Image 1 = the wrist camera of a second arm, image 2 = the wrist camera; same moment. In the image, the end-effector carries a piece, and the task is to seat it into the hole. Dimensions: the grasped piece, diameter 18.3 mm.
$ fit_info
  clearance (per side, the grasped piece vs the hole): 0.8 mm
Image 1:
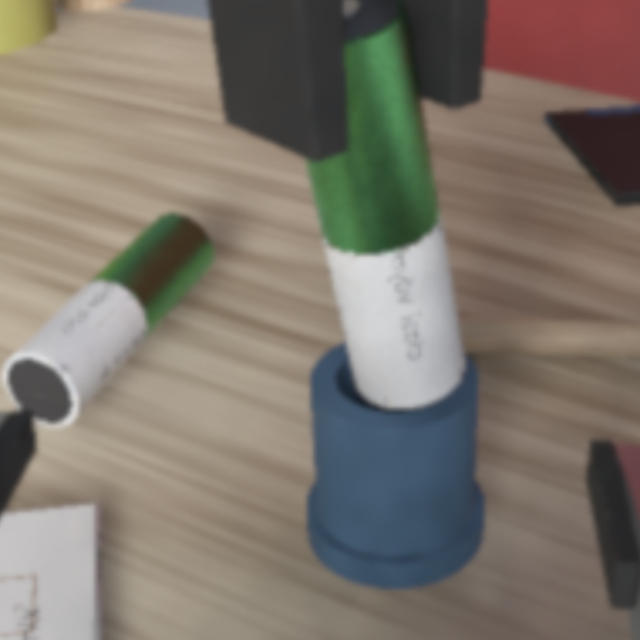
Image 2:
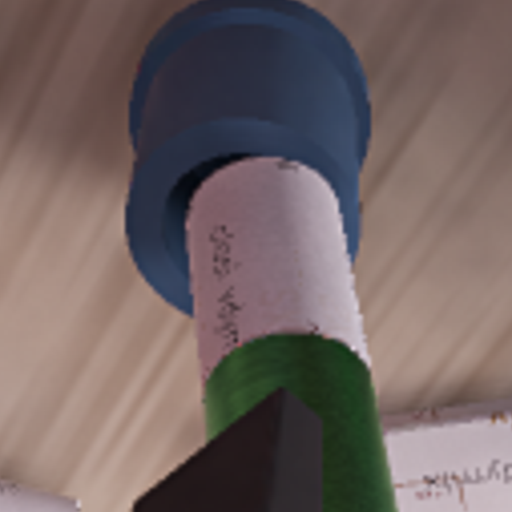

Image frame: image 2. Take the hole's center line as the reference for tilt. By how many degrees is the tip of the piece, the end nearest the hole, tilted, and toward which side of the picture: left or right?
7° to the left
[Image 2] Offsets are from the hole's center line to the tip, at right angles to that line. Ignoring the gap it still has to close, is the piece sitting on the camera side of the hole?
Yes
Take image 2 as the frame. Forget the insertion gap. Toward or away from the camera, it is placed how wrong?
Too much toward the camera
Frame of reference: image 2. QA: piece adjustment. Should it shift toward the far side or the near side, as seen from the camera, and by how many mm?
Far side, 3 mm
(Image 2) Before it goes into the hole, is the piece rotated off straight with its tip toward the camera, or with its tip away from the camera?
It's rotated with its tip toward the camera.
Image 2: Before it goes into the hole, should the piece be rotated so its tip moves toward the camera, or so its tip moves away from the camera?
It should be rotated so its tip moves away from the camera.
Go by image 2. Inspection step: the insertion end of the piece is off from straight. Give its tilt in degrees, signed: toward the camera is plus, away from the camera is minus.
8°
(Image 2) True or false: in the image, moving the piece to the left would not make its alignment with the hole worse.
True
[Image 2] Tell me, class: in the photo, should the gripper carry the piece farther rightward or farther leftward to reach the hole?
It should carry it farther leftward.
